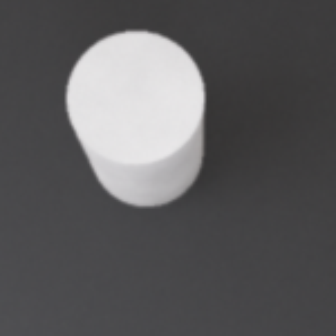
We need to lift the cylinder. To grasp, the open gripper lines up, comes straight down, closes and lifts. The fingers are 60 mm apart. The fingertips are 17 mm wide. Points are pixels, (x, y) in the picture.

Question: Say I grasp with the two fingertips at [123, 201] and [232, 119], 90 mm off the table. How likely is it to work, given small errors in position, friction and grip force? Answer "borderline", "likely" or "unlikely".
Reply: unlikely
